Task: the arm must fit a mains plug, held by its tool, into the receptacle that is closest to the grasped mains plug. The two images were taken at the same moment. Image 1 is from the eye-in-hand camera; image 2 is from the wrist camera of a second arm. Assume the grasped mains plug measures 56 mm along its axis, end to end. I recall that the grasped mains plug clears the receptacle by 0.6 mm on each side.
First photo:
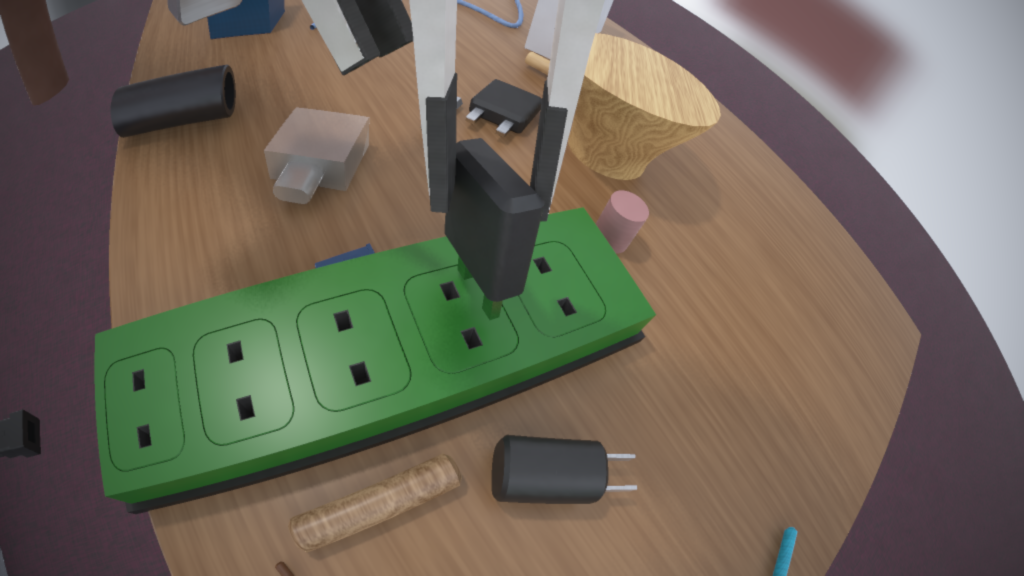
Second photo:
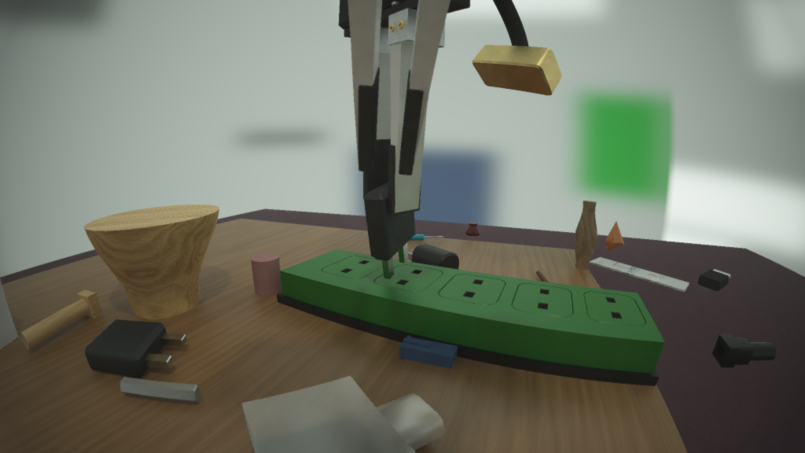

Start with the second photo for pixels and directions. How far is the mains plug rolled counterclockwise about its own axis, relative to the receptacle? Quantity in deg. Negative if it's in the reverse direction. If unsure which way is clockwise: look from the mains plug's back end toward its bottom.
+1
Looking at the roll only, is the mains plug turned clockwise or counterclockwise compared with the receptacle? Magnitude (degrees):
Counterclockwise, 1°
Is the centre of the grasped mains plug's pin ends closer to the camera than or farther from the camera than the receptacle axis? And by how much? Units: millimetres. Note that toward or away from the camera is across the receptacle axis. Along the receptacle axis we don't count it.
0 mm
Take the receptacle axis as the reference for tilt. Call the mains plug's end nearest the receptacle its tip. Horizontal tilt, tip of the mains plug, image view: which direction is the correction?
Left
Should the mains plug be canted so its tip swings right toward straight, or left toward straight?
Left
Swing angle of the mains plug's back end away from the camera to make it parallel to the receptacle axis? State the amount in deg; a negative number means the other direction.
+10
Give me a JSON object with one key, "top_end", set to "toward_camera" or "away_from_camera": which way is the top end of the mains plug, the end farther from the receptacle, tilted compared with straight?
{"top_end": "toward_camera"}
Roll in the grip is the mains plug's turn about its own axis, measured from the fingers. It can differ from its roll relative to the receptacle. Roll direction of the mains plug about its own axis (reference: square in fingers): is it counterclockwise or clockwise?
Counterclockwise
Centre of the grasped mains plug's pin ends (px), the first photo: (477, 293)
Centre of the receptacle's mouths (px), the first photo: (460, 313)
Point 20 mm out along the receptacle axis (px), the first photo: (468, 285)
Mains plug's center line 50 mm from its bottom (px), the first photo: (492, 181)
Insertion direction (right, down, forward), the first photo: [-0.23, 0.54, 0.81]
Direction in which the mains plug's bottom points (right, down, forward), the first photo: [-0.15, 0.69, 0.71]
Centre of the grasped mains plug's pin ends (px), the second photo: (396, 268)
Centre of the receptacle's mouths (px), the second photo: (409, 276)
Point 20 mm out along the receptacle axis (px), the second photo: (410, 247)
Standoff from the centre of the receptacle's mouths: 5 mm
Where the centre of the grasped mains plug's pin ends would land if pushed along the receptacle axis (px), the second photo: (396, 276)
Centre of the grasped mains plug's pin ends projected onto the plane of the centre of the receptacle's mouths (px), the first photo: (475, 300)
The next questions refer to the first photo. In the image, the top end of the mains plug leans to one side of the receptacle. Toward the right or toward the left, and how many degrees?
Toward the left, 6°
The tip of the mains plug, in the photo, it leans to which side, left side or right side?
right
